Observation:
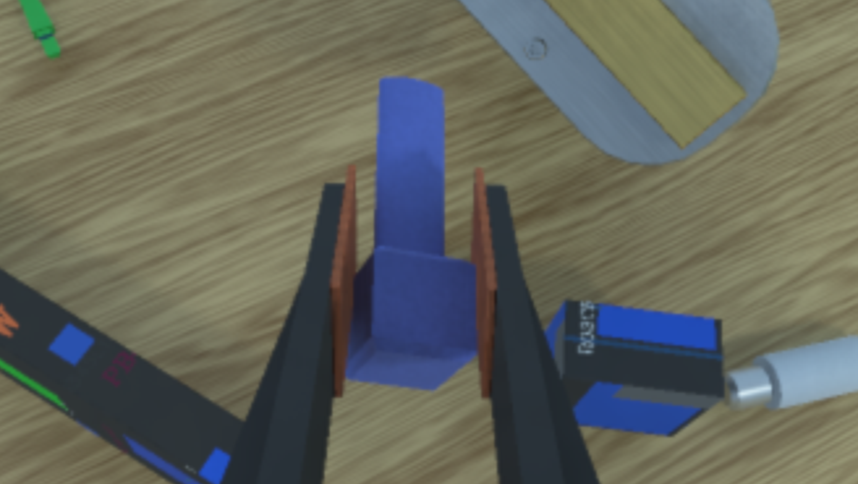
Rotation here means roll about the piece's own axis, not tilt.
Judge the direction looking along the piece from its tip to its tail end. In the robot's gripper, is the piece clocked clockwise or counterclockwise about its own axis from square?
Counterclockwise
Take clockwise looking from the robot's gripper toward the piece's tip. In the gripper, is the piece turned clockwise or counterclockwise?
Clockwise
